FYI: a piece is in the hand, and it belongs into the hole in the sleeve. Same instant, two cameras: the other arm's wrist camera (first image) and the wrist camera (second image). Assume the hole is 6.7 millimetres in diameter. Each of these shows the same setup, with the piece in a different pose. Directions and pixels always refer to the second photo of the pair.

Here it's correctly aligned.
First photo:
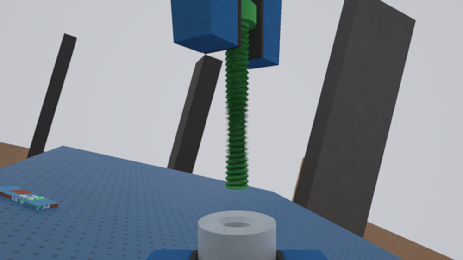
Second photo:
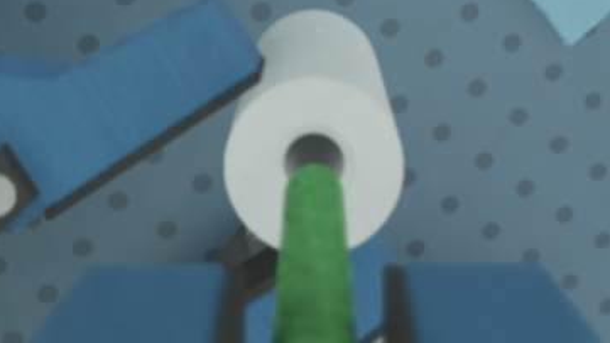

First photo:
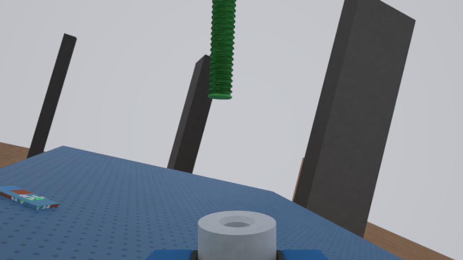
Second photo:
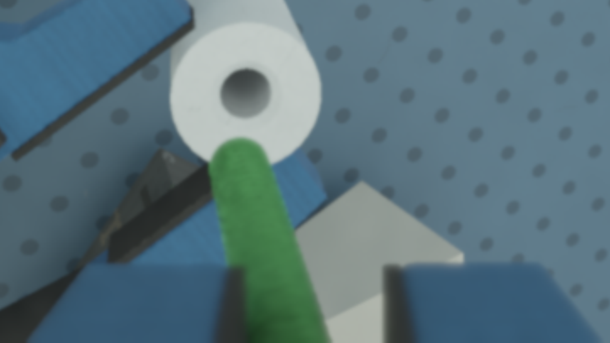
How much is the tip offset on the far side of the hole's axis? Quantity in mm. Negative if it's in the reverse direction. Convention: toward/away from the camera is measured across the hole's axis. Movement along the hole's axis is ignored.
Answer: -3
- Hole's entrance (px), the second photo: [246, 96]

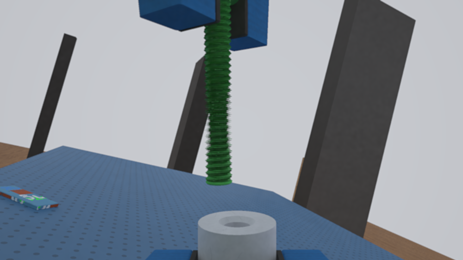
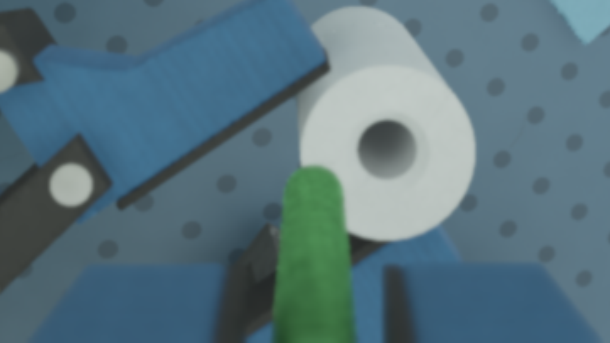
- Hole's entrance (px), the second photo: [388, 152]

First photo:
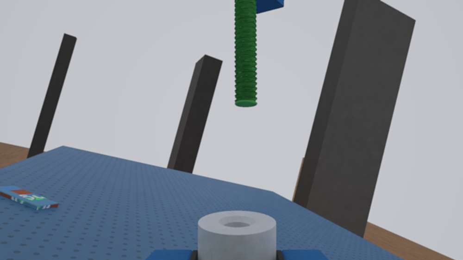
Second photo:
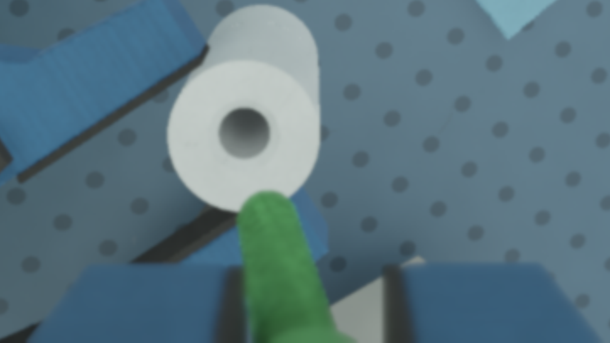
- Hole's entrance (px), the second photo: [243, 135]
